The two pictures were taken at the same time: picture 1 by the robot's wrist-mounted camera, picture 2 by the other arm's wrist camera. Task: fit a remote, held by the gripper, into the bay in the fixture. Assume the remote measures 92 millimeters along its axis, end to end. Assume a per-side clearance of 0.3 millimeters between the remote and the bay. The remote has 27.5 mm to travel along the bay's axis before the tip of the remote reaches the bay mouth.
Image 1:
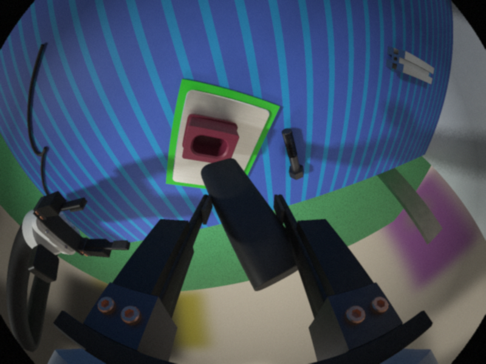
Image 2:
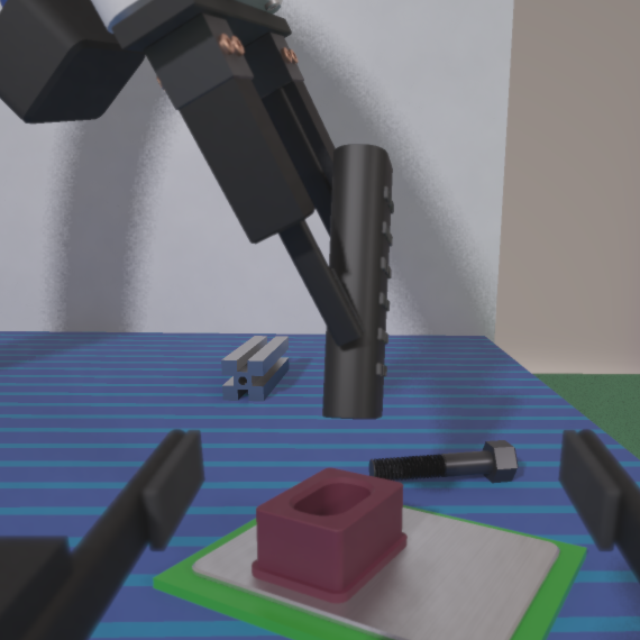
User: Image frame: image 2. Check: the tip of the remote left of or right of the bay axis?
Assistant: right

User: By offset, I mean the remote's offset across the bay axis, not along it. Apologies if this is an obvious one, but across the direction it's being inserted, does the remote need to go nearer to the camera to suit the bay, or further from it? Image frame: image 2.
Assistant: nearer

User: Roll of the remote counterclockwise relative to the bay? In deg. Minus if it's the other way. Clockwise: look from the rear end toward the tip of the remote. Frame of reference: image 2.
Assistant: 21

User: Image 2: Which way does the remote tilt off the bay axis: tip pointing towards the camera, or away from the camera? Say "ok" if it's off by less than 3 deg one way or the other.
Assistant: towards

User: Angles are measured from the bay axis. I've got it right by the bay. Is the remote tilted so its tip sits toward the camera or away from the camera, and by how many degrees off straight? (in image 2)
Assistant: Tip toward the camera, 14°

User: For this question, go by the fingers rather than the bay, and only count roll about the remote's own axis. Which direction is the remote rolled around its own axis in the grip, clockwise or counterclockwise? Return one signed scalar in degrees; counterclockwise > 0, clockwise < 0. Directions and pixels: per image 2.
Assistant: 0

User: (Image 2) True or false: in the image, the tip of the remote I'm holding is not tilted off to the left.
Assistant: False

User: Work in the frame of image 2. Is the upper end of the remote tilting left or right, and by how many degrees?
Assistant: Right, 2 degrees
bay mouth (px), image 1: (209, 147)
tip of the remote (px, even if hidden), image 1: (219, 170)
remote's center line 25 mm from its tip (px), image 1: (231, 190)
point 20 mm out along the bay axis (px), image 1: (210, 159)
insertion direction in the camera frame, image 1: [-0.19, -0.67, 0.71]
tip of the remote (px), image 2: (353, 417)
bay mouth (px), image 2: (333, 495)
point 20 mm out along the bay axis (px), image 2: (333, 441)
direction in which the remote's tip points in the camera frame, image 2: [-0.04, 1.00, -0.01]
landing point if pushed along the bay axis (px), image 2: (352, 489)
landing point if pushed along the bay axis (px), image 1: (217, 151)
